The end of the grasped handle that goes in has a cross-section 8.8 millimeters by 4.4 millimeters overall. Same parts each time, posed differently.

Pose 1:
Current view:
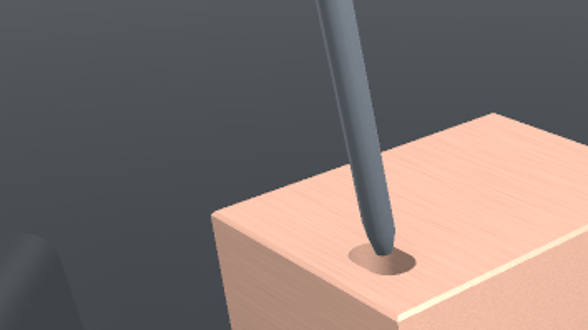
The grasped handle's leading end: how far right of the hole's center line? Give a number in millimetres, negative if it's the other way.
0.3
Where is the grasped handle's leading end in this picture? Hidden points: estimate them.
(382, 247)
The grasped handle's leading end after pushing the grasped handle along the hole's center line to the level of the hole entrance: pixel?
(383, 250)

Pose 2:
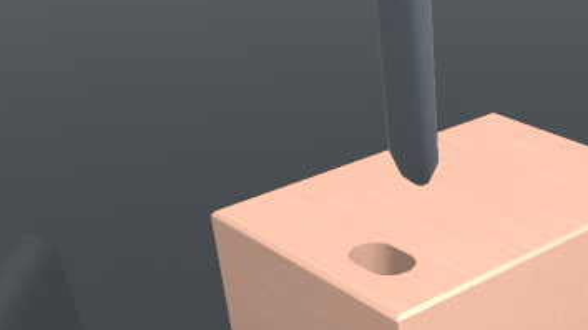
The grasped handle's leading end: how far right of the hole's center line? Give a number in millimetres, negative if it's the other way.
5.9
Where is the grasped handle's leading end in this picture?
(415, 176)
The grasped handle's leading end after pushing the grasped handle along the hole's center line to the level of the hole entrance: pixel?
(419, 242)

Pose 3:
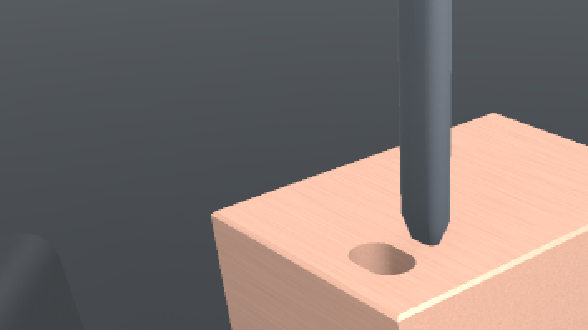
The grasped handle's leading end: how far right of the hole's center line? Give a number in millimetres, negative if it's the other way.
6.9
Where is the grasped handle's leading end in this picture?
(425, 239)
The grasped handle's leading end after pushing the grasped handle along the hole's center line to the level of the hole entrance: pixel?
(425, 240)

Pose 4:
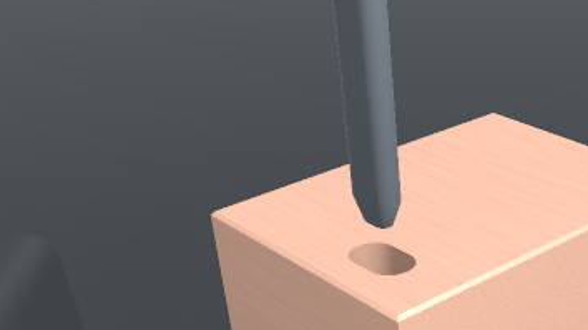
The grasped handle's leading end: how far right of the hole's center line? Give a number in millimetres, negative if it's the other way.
0.0
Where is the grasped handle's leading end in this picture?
(378, 221)
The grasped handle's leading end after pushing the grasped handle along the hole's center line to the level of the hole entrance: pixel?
(381, 258)

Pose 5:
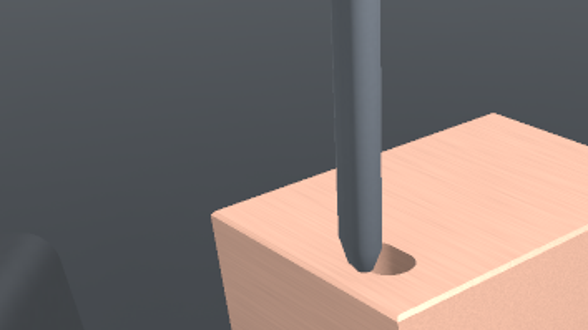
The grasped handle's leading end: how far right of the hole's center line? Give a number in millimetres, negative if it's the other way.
-3.3
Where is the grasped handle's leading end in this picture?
(360, 264)
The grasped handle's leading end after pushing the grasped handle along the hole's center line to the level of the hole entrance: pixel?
(360, 266)

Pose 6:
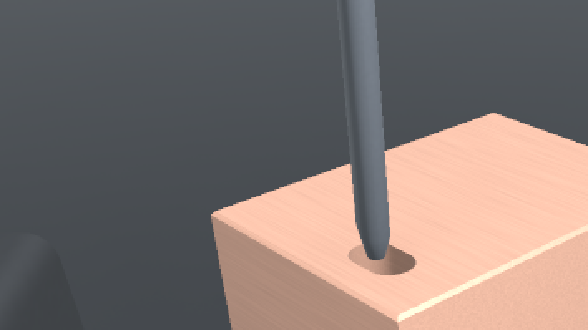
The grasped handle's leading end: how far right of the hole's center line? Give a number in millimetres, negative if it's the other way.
-1.0
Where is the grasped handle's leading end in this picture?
(374, 252)
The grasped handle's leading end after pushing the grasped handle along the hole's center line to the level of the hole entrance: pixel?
(374, 253)

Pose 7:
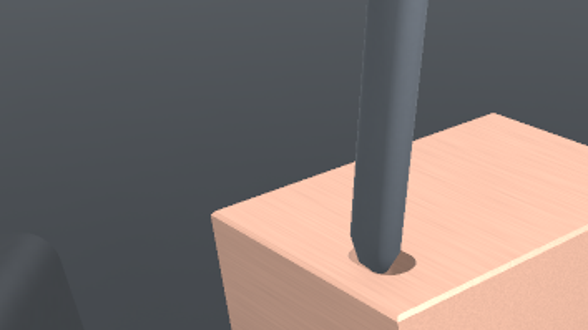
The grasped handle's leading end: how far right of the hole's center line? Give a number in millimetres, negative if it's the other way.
-1.4
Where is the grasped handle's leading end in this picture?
(373, 264)
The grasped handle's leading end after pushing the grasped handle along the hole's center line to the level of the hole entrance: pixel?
(373, 272)

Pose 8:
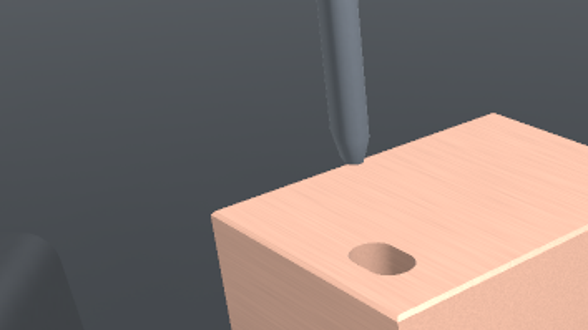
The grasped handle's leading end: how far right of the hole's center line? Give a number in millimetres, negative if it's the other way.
-3.1
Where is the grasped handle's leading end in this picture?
(352, 159)
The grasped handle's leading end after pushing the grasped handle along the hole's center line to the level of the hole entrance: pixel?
(360, 248)
